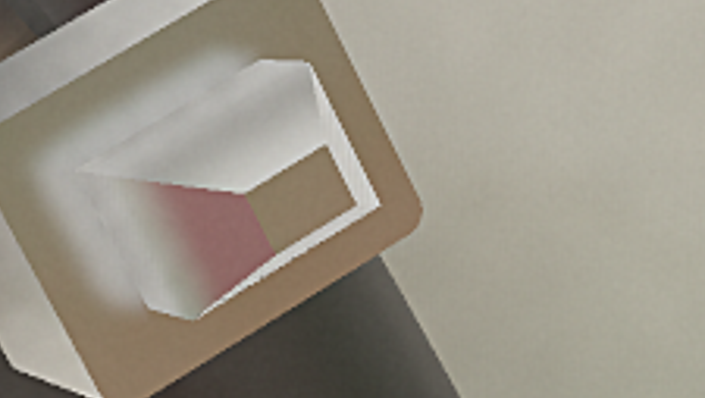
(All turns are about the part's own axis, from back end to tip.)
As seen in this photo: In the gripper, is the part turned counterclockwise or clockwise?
Clockwise
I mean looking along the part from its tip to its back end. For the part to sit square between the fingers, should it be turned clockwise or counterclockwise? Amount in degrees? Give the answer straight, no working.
Counterclockwise, 13.6°
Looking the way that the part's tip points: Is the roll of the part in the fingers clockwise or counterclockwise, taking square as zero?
Counterclockwise
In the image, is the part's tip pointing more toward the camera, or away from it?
Toward
